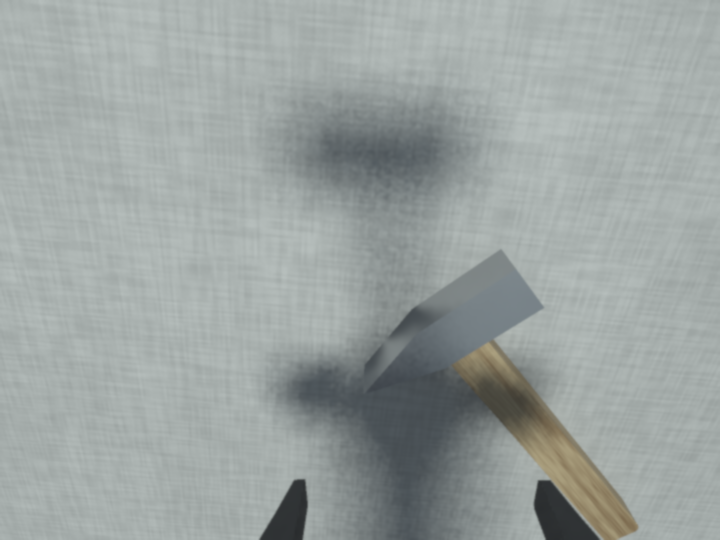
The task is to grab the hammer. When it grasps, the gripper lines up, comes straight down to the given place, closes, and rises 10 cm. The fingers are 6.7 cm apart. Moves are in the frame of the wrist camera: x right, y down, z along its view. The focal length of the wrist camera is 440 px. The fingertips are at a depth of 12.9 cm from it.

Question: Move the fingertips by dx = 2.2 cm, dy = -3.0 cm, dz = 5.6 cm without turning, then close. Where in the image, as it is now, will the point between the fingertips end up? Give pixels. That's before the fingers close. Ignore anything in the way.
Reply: (452, 353)

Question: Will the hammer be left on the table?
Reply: Yes
